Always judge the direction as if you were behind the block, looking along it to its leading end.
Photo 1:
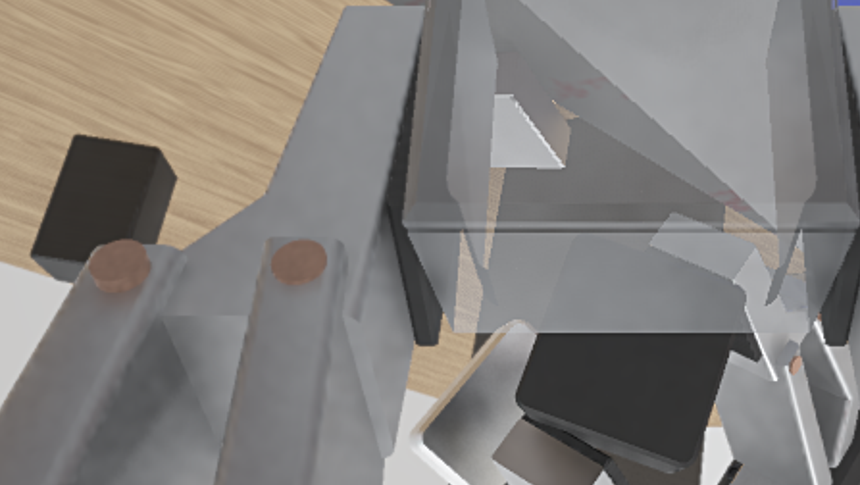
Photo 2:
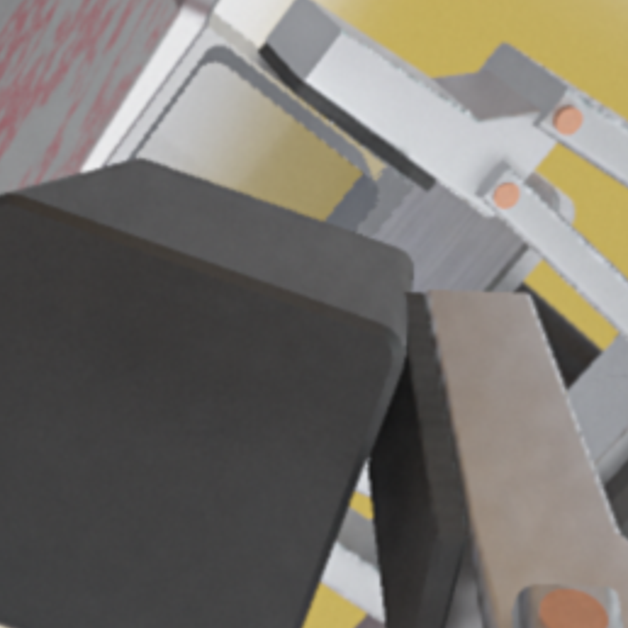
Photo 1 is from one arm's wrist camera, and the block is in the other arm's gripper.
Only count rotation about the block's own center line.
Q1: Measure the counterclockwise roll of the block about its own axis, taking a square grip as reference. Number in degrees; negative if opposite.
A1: -16
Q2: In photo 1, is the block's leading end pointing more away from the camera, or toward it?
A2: Toward
